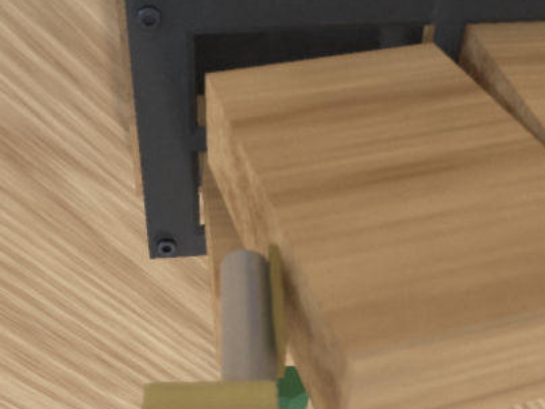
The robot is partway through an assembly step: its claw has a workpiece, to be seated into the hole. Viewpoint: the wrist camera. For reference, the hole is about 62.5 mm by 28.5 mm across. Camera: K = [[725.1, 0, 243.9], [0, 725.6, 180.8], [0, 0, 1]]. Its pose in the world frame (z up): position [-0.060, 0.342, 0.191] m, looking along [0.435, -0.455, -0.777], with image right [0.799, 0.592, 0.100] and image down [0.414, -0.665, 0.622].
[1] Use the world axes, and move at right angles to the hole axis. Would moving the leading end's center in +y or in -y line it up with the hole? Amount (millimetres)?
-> +y, 1.4 mm
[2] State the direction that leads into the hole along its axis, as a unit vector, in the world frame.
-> [0.00, 0.00, -1.00]
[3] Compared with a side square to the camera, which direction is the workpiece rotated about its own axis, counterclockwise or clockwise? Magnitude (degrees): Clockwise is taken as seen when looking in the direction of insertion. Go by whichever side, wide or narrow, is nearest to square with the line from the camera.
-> Clockwise, 33°
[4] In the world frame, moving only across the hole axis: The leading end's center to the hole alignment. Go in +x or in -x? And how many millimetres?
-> -x, 1.0 mm
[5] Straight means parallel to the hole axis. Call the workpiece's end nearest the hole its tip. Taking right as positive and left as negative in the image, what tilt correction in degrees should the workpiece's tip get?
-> 10°
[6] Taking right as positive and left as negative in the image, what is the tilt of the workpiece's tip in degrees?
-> -10°
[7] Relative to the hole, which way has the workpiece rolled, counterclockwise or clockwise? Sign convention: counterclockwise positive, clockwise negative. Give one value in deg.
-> 0
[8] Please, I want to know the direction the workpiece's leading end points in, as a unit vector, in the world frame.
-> [-0.14, -0.12, -0.98]
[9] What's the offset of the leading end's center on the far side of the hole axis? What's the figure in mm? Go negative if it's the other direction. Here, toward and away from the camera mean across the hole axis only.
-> 1.6
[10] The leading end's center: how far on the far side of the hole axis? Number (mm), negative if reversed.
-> 1.6
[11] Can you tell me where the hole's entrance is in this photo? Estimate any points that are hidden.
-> [314, 81]
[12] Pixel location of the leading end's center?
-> [318, 100]
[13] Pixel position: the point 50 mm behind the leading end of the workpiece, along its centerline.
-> [405, 223]
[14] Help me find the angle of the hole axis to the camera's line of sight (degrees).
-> 33°
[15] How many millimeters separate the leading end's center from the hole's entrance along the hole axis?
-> 6.7 mm
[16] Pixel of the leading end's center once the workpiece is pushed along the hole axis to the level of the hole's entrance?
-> [313, 87]
